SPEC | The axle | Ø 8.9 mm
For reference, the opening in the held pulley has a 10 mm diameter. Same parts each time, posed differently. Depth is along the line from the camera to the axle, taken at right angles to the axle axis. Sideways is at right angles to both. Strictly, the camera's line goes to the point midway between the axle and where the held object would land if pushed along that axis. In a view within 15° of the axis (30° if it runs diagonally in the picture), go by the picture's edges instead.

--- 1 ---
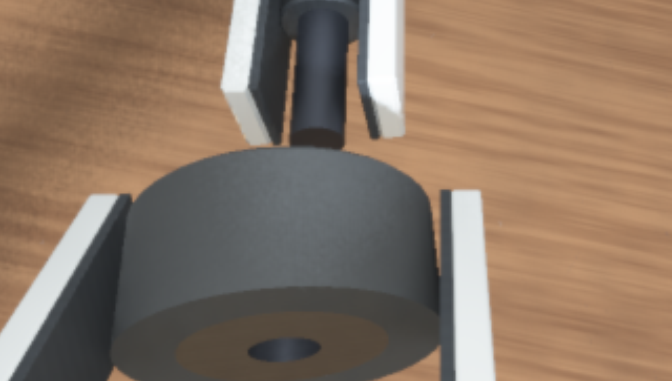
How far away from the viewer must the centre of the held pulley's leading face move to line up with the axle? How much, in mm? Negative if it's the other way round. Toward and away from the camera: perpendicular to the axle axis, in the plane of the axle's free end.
-2.3

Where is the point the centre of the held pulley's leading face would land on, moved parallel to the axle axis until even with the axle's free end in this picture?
(290, 148)

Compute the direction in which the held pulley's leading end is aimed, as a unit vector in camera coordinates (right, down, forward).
[-0.13, -0.80, 0.59]

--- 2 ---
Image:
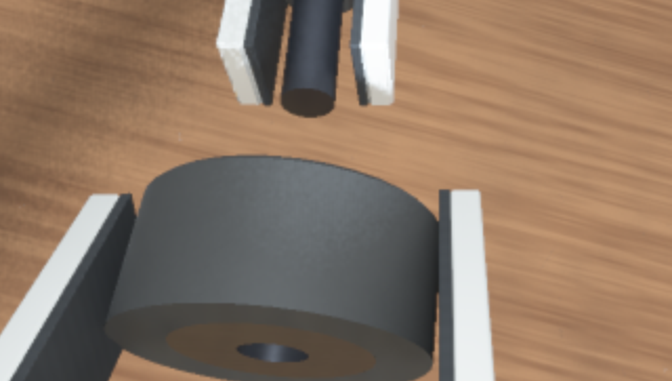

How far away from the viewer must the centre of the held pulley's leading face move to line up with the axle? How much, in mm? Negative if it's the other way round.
-2.3

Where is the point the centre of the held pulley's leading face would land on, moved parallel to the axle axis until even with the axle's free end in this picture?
(308, 110)

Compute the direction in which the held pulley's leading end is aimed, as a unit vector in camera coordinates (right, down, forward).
[0.06, -0.83, 0.55]

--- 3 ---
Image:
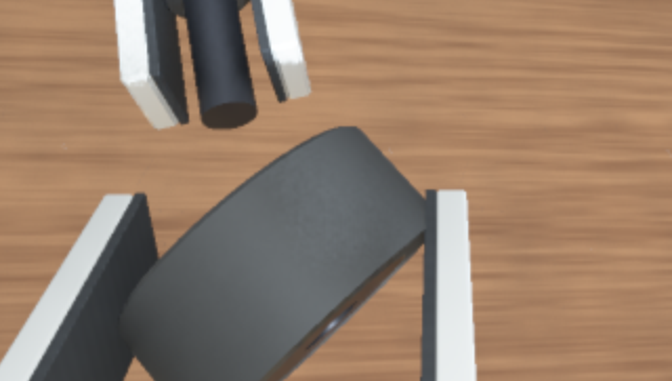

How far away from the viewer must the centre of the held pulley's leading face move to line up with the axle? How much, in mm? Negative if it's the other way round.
-0.2

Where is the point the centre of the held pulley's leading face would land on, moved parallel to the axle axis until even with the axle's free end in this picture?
(227, 117)

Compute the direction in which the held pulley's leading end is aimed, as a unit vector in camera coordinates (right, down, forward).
[-0.69, -0.70, 0.18]

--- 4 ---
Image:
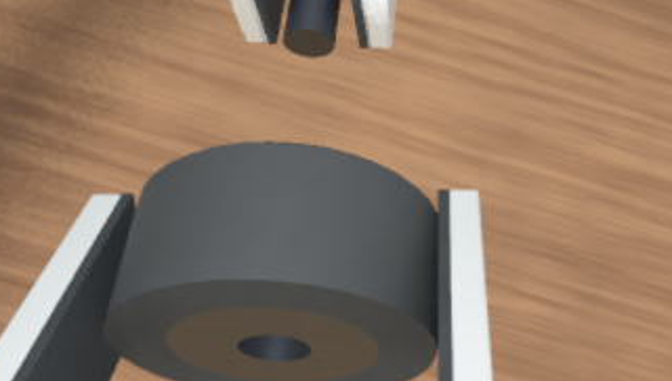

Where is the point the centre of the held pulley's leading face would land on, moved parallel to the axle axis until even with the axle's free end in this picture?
(319, 44)

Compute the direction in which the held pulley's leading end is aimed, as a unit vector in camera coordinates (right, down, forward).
[0.00, -0.78, 0.63]

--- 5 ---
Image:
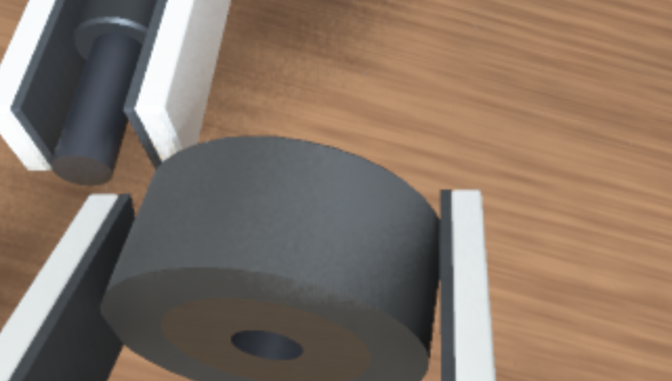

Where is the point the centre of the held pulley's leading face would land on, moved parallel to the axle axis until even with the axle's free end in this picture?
(304, 179)

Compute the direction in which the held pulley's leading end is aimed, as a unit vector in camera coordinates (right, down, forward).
[0.09, -0.75, 0.66]

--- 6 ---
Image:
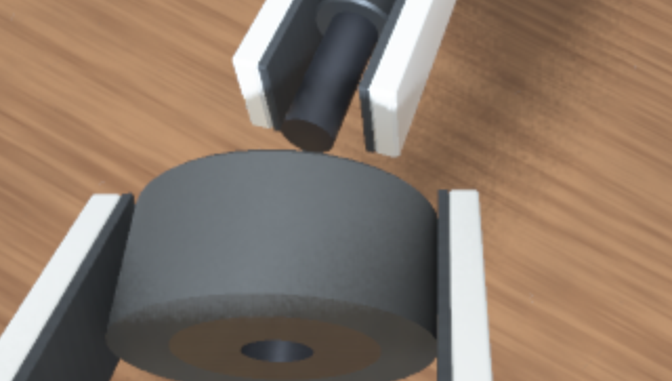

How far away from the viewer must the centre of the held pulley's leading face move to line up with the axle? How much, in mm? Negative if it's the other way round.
-1.5

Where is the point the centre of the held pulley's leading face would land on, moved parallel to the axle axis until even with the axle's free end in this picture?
(322, 148)

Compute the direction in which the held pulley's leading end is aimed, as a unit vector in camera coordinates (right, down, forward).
[-0.02, -0.81, 0.59]

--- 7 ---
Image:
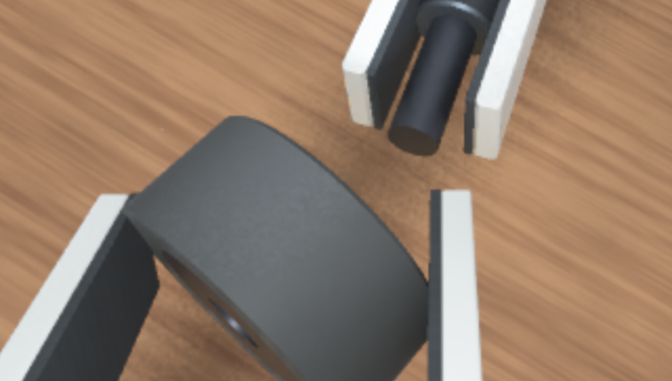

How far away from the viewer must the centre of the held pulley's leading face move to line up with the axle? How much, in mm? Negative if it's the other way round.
0.8

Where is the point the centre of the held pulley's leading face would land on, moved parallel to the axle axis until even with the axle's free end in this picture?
(371, 123)

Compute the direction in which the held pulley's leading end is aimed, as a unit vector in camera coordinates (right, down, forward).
[0.63, -0.63, 0.46]

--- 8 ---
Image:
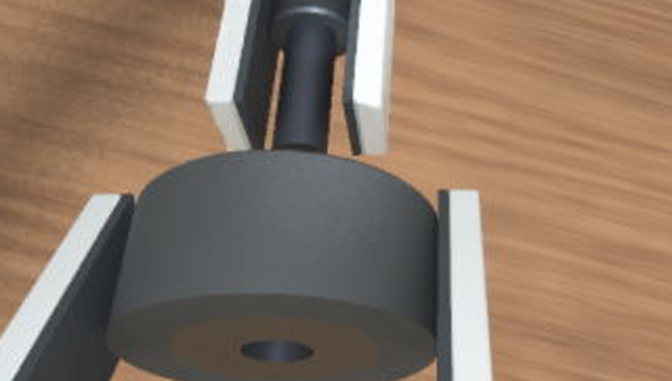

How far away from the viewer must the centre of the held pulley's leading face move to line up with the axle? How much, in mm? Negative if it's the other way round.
0.0

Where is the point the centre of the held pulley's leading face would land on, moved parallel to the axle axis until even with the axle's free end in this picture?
(298, 157)

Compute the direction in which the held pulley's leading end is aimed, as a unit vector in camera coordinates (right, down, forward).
[-0.02, -0.81, 0.59]
